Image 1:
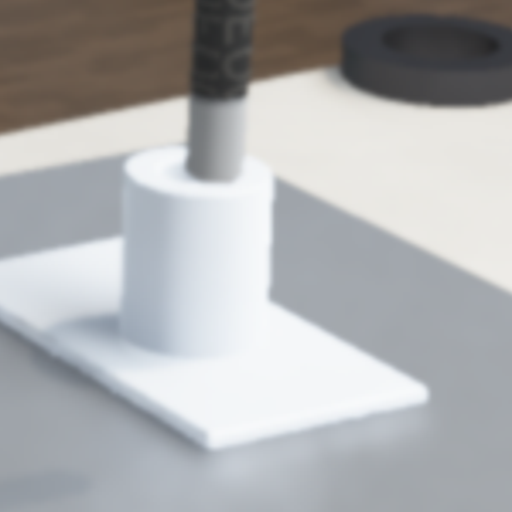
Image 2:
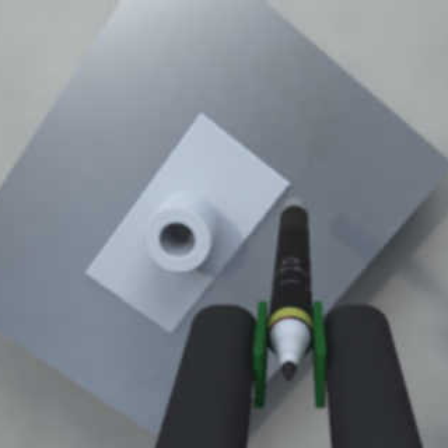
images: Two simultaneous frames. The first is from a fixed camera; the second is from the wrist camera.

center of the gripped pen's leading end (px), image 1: (213, 177)
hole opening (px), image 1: (197, 170)
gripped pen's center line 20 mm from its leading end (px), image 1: (221, 52)
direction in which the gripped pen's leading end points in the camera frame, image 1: [-0.03, 0.98, 0.19]
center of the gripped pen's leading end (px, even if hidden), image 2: (294, 210)
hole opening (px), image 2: (177, 240)
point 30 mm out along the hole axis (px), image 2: (164, 265)
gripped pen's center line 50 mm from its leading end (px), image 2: (293, 247)
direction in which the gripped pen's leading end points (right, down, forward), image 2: [0.01, -0.36, 0.93]
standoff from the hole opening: 14.2 mm
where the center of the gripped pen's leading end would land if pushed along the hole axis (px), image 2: (294, 201)
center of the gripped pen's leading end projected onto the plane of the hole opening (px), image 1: (210, 265)
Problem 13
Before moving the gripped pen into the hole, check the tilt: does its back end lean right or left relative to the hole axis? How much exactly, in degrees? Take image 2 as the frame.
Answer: left, 0.4°
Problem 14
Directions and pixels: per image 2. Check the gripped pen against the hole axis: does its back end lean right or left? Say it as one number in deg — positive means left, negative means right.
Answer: +0.4
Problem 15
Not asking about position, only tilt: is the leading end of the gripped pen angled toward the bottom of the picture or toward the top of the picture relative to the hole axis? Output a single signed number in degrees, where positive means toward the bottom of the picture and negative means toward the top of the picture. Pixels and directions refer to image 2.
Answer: +1.3
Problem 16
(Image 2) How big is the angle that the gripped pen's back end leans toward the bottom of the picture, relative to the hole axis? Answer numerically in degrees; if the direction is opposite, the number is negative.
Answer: -1.3
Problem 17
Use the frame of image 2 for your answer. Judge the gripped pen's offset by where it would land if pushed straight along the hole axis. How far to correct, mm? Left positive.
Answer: 42.0 mm
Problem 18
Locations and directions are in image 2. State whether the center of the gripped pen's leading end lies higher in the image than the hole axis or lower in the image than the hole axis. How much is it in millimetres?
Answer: higher, 14.2 mm
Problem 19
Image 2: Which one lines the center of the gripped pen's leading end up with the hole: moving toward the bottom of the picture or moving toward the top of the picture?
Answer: down
